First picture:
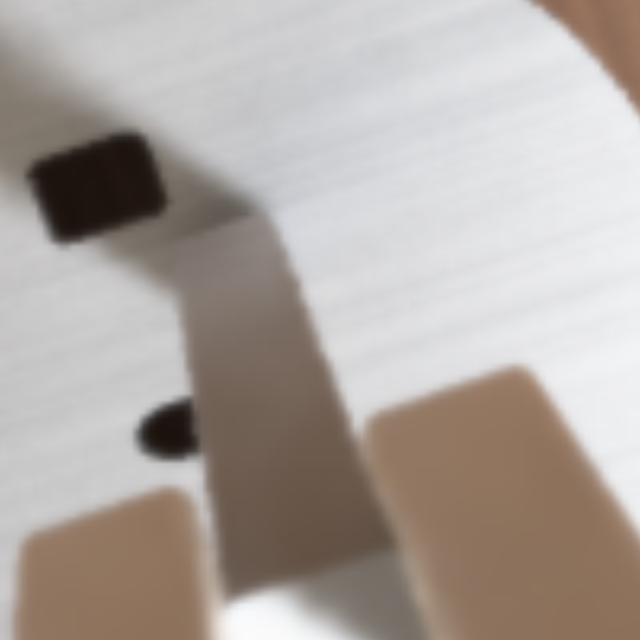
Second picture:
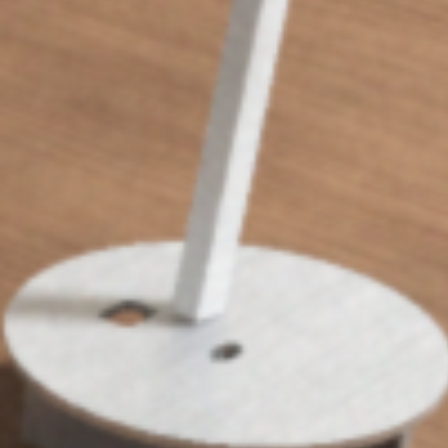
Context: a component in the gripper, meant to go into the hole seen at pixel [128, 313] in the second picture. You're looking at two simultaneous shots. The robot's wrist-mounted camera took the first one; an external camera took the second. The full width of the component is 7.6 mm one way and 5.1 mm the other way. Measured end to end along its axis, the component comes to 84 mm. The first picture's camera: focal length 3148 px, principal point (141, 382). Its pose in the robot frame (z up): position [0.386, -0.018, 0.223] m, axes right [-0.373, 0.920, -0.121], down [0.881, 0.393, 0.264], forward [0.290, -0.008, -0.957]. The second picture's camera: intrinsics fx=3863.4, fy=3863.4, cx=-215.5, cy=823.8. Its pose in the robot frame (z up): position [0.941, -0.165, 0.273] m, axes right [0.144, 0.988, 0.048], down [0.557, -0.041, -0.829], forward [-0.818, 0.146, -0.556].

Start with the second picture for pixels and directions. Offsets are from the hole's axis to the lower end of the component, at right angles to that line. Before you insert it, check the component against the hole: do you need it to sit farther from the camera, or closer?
Closer
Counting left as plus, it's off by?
-10 mm
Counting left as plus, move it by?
10 mm
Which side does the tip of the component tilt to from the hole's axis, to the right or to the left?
left
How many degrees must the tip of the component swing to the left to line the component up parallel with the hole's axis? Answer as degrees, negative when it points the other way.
-5
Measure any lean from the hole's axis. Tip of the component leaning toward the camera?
Yes
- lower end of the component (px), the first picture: (231, 262)
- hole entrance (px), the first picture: (97, 188)
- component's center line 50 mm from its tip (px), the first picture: (278, 439)
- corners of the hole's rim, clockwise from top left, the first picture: (21, 165), (142, 124), (173, 211), (53, 250)
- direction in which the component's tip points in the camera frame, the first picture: [-0.02, -0.22, 0.98]
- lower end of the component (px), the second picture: (196, 310)
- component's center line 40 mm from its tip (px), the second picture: (250, 49)
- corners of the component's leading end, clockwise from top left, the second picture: (168, 309), (196, 300), (224, 311), (196, 320)
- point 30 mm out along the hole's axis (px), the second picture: (148, 125)
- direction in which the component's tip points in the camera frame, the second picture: [-0.14, 0.88, 0.45]
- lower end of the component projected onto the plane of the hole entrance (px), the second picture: (196, 314)
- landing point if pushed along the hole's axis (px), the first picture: (232, 259)
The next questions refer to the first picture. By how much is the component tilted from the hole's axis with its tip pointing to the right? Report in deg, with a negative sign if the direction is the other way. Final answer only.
-8
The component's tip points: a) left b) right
a
